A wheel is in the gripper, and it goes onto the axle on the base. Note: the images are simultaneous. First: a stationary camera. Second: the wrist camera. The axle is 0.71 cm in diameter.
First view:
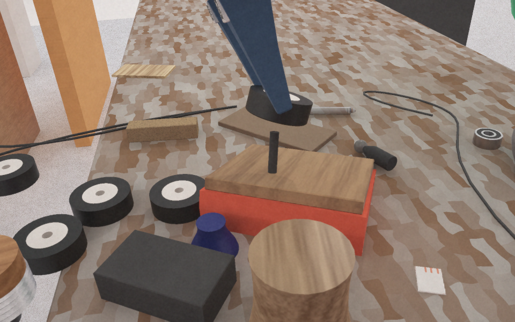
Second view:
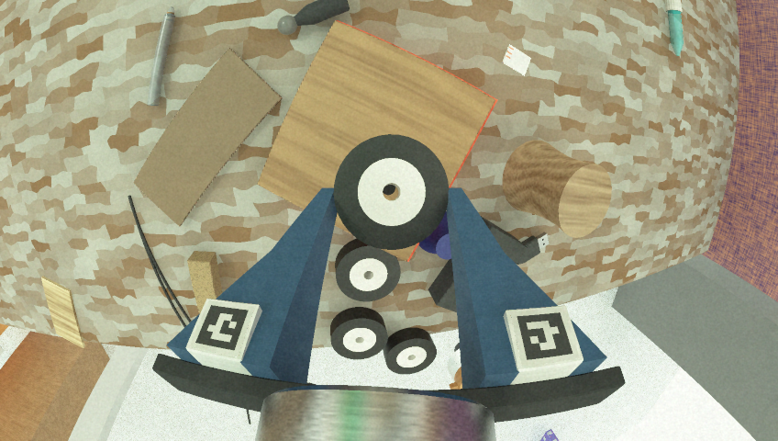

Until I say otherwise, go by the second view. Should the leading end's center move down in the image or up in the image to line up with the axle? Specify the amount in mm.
0.0 mm
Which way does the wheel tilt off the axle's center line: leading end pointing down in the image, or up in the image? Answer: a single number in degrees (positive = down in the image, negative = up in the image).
11
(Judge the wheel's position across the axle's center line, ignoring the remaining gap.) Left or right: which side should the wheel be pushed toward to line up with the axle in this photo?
left
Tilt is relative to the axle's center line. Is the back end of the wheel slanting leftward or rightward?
It slants rightward.
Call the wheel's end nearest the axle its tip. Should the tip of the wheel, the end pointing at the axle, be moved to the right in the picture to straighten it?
Yes
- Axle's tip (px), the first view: [274, 132]
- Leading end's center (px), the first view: [276, 115]
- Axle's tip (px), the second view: [388, 188]
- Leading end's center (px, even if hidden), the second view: [390, 192]
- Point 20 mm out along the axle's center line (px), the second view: [385, 195]
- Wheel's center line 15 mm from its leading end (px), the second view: [391, 191]
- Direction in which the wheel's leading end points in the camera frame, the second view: [-0.06, -0.04, 1.00]
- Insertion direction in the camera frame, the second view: [0.02, -0.23, 0.97]
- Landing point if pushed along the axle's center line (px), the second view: [391, 188]
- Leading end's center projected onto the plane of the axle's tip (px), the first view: [275, 132]
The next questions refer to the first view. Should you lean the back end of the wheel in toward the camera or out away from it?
away
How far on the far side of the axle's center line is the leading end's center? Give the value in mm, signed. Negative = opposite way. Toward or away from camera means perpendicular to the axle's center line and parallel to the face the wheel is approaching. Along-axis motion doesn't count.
-1.7
